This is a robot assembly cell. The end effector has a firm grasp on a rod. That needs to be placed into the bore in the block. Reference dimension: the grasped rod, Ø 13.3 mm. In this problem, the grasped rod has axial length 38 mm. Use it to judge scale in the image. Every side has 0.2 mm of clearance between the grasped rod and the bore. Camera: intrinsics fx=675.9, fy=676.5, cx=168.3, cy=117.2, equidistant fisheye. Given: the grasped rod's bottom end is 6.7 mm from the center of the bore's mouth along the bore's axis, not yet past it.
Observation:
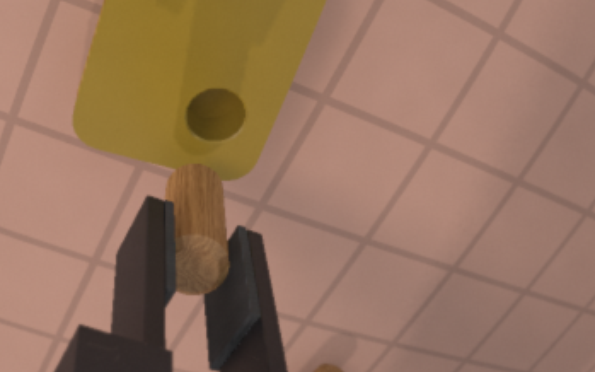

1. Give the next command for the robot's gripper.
Tilt the rod's back end 2° right and 10° to the far side, pivoting on its tip. Shift the rod 7 mm right and 14 mm to the near side. Then guide it straight in.
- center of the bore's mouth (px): (216, 116)
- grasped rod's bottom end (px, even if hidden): (194, 186)
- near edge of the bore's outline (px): (212, 90)
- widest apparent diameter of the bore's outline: 59 px
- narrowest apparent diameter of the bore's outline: 52 px
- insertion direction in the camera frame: [-0.03, -0.47, 0.88]
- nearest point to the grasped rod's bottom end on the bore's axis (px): (219, 130)
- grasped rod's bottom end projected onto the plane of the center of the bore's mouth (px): (192, 171)
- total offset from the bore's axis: 16 mm
